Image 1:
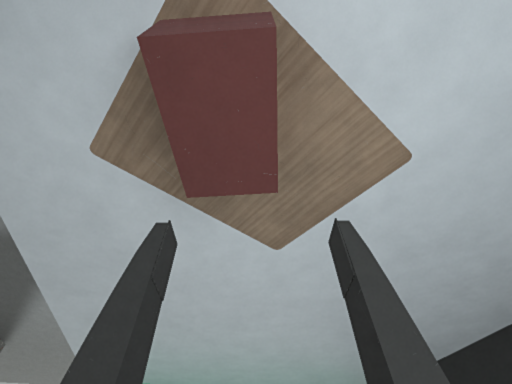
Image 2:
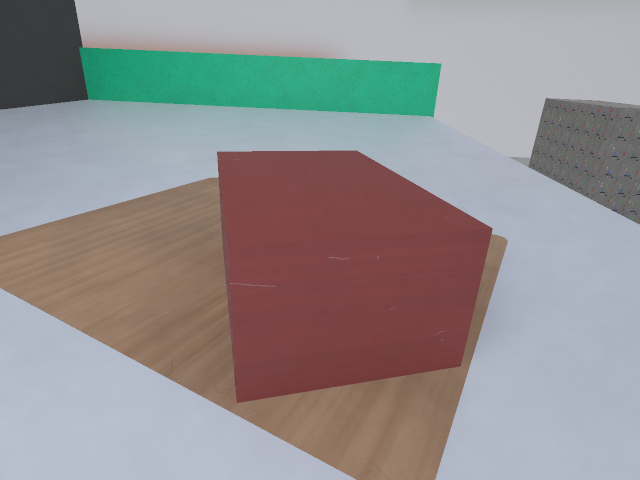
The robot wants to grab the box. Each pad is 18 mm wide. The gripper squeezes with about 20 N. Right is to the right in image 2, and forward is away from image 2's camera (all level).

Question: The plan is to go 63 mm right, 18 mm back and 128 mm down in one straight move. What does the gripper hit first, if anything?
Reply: Nothing
